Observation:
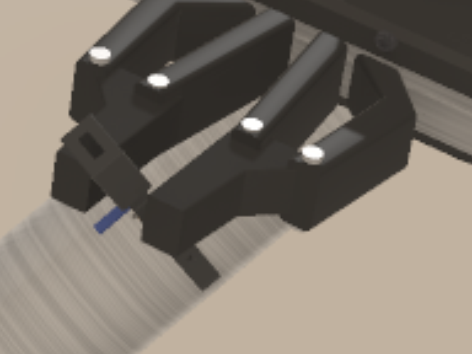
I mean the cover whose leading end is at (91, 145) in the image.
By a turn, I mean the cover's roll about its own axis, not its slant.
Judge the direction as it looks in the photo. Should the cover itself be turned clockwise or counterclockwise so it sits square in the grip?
counterclockwise
